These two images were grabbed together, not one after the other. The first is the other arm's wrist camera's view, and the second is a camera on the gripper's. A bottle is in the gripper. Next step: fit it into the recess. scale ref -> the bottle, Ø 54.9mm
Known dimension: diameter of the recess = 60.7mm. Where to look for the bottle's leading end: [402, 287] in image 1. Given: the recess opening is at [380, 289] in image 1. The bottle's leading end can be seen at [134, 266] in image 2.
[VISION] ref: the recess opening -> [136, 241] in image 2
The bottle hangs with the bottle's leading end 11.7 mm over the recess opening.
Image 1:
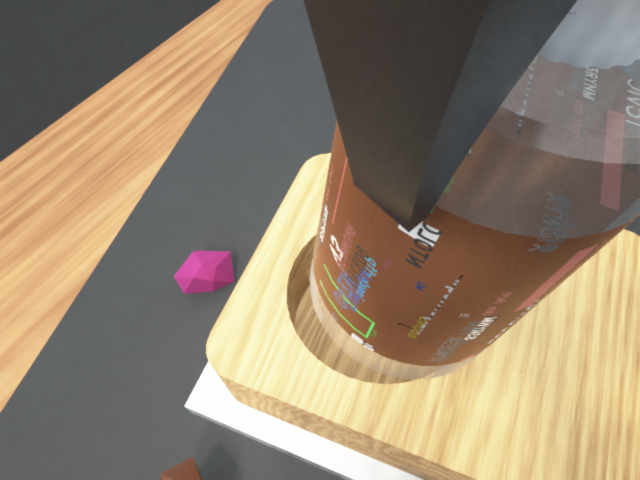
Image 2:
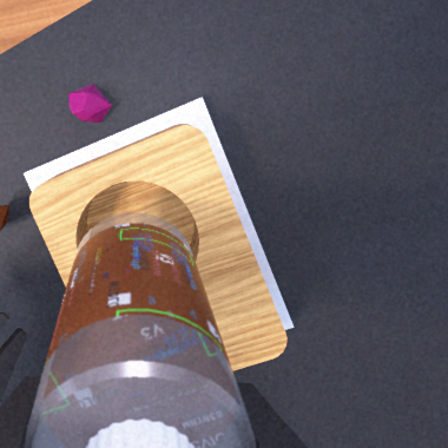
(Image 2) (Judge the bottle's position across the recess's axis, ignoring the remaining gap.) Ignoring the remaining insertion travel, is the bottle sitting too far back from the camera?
Yes.
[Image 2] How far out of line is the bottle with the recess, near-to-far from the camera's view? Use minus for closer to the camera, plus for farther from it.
+7.7 mm
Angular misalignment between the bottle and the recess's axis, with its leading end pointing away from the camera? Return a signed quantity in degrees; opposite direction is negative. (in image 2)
-6
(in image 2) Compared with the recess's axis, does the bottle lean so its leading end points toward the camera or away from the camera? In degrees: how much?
Toward, 6 degrees
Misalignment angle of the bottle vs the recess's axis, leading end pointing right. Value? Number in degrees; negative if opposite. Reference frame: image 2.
-6
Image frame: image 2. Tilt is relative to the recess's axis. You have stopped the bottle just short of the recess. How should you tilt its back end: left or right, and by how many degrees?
Left, 6°
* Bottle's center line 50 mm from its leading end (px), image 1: [462, 178]
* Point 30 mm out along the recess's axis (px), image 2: [131, 266]
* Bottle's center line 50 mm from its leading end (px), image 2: [136, 345]
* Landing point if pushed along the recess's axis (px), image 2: [135, 256]
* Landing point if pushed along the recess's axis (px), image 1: [399, 305]
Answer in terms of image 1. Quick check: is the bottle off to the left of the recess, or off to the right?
It's off to the right.
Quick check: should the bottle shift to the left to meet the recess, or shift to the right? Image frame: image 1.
It should shift to the left.
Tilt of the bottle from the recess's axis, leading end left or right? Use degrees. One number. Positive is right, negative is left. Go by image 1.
-9
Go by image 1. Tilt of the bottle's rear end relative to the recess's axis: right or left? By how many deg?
Right, 9 degrees
